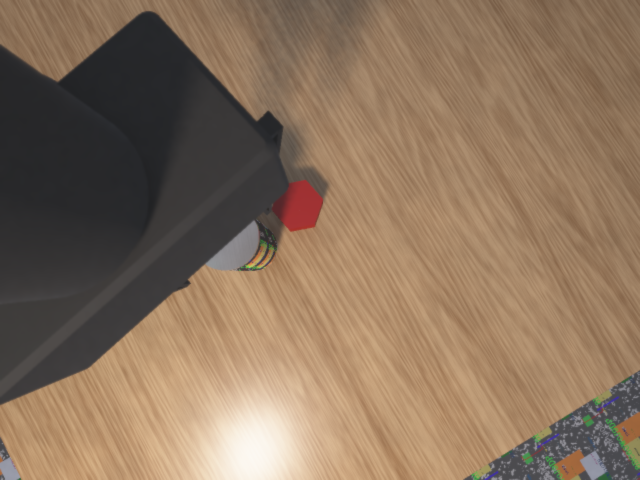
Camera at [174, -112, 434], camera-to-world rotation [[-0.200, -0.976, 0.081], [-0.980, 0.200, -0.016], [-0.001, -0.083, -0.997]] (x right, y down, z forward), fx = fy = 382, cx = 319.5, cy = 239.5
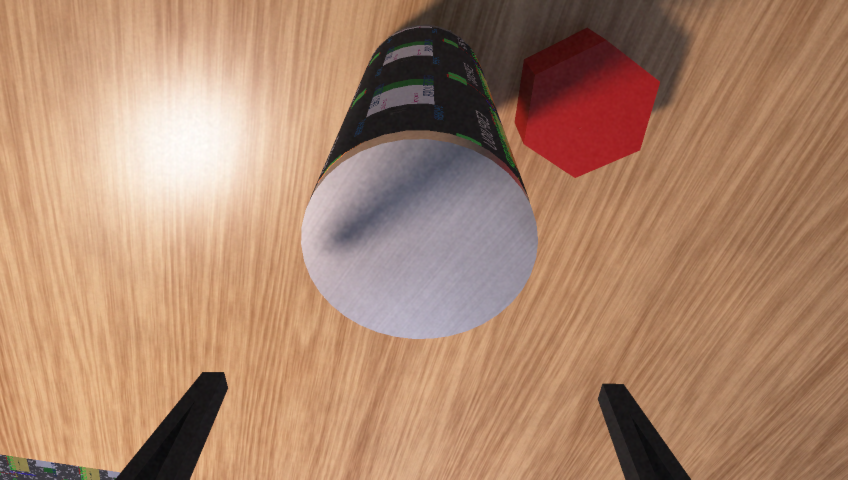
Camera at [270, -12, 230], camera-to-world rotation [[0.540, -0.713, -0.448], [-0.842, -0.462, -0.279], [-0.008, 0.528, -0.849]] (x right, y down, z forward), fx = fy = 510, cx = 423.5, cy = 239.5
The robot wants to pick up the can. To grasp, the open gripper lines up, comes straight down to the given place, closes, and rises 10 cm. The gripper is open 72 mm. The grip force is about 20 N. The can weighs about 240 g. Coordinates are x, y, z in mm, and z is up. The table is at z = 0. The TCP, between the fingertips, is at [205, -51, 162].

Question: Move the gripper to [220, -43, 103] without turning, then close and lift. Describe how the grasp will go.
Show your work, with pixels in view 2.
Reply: Open fingertips: [291, 171] and [555, 180]
Their height above the table: 103 mm
Way in: clear.
The fingers overlap it by 31 mm from their tips.
Width at the pads: 52 mm
Once gripped, the pads press on it about 5° from head-on.
Weight: about 240 g
Center of mass: [422, 142], 4 mm horizontally from the middle of where it's gripped
The pads can hold that.
Answer: It's held firmly, and lifts cleanly.

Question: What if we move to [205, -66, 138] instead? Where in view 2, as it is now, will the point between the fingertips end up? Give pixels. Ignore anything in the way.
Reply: [471, 334]

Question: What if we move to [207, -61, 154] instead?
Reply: [463, 374]

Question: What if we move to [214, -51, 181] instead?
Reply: [442, 452]

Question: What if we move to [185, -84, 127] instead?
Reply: [477, 378]
